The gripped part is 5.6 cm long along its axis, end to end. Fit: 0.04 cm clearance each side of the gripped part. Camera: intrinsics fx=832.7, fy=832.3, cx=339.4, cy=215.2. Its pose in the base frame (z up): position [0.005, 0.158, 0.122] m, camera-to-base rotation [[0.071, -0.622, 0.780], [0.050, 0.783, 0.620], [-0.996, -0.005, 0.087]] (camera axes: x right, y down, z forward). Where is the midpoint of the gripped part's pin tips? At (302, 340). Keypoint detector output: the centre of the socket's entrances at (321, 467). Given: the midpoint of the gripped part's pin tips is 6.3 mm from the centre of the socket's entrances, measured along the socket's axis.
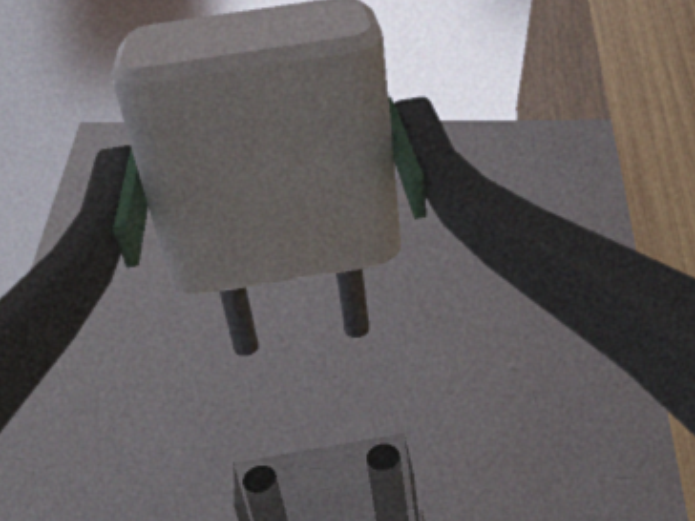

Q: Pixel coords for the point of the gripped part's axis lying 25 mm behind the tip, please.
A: (280, 219)

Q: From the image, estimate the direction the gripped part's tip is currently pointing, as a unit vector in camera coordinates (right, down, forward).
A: [0.11, 0.82, 0.56]

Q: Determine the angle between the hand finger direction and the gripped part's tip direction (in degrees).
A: 89

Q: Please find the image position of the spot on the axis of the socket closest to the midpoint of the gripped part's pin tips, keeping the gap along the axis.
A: (315, 439)

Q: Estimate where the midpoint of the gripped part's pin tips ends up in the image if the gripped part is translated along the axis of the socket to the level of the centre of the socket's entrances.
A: (307, 367)

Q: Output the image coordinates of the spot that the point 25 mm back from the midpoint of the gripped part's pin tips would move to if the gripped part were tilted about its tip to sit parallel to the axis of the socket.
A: (277, 218)

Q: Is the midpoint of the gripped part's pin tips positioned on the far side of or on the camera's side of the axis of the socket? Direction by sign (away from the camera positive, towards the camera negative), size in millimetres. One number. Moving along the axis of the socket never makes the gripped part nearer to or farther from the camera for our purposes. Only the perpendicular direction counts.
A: 22.4

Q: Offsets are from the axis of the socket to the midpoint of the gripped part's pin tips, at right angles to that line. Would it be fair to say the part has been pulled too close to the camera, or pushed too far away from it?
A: pushed

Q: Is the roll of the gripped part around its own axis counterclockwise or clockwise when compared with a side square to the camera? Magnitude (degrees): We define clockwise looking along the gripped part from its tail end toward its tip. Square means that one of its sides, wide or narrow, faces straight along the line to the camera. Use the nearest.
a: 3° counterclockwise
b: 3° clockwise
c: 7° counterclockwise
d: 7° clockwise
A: b

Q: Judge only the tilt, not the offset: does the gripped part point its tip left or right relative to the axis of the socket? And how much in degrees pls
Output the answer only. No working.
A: 1° left

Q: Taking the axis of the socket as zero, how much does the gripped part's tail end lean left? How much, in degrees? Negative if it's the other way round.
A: -1

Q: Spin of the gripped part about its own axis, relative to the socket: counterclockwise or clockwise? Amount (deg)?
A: 0°

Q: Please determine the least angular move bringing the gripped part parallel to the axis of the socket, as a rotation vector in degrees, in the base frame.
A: [-1, 0, 1]

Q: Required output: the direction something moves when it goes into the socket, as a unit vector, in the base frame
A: [-0.09, 0.99, -0.08]

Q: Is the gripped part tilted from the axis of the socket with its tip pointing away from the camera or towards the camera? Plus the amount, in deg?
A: 1° away

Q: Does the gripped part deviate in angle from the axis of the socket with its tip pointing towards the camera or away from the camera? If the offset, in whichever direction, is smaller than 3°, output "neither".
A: neither

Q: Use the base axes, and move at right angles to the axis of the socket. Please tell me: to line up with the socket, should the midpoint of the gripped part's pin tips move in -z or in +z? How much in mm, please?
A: 4.5 mm -z
